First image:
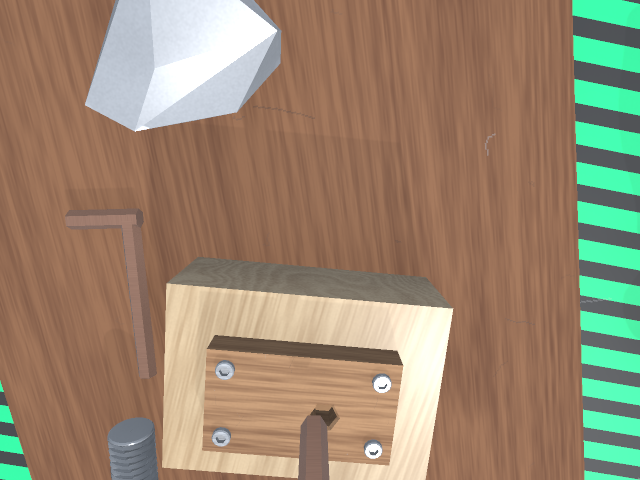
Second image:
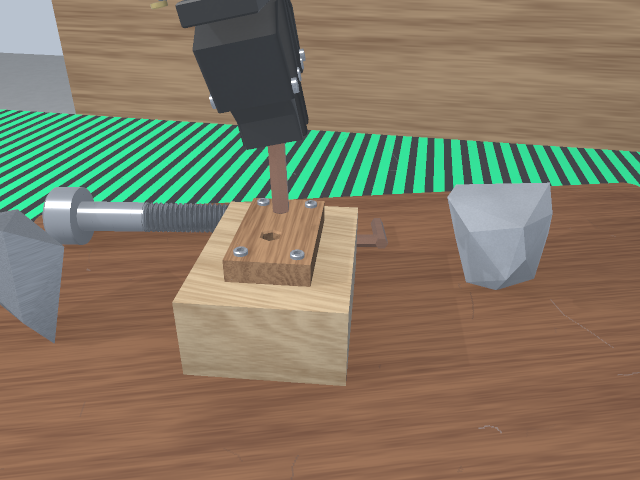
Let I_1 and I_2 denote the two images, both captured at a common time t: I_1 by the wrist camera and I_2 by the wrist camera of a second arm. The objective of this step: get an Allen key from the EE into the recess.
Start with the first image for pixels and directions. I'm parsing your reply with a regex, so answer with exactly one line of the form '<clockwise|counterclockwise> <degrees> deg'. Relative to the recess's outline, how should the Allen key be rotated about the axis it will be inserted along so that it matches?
clockwise 5 deg

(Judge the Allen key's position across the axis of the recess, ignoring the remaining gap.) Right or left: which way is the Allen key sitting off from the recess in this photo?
left

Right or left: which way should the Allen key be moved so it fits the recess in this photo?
right

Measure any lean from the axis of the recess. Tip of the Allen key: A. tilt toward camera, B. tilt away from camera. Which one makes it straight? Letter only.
B

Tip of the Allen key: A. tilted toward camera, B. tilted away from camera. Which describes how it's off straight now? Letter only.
A

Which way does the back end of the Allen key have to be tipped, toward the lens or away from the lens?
Toward the lens

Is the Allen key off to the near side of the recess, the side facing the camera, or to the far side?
near

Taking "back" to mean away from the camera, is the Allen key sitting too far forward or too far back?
too far forward
